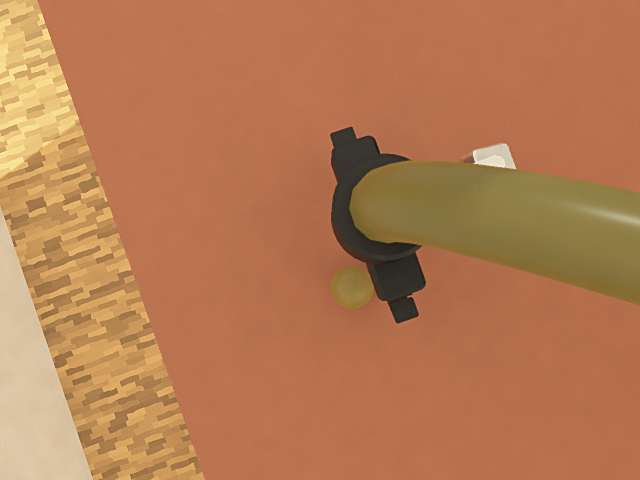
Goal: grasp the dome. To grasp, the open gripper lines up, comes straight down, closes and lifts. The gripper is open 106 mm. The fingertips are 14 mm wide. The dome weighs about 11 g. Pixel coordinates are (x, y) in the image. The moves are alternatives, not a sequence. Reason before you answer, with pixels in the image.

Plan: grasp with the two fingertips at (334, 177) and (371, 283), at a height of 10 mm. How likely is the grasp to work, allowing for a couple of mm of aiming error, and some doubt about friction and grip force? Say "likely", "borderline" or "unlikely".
Way in: a finger hits the dome at (365, 286).
Answer: unlikely

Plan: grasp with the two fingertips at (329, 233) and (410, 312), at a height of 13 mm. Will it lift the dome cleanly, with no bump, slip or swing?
Way in: clear.
The fingers overlap it by 3 mm from their tips.
They only catch its edge, so the first finger pushes it aside.
Answer: No.
